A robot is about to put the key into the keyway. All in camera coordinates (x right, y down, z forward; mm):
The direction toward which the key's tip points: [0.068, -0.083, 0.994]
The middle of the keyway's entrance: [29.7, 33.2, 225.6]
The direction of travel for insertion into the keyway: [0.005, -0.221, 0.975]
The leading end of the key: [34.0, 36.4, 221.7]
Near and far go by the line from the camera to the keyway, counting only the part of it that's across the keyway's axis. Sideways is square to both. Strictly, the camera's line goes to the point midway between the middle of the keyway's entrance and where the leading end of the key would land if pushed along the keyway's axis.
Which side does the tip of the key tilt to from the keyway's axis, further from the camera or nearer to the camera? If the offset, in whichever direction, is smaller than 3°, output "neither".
further
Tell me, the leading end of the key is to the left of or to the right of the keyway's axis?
right
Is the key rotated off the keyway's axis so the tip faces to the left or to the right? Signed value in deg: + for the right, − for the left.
1
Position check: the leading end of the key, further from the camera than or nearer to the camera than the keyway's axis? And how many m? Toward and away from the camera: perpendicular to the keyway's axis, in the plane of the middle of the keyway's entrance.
further, 0.0037 m
